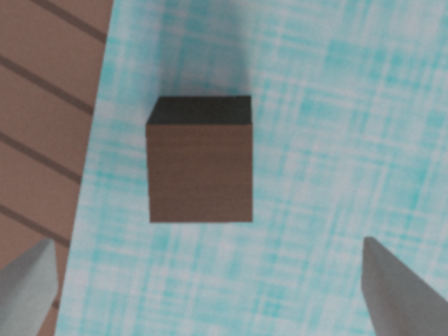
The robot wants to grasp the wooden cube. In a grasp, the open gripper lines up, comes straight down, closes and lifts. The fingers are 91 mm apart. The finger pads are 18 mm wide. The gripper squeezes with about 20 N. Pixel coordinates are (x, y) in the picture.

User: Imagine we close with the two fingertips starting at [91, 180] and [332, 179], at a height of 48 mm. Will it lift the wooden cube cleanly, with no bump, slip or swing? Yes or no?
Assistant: No
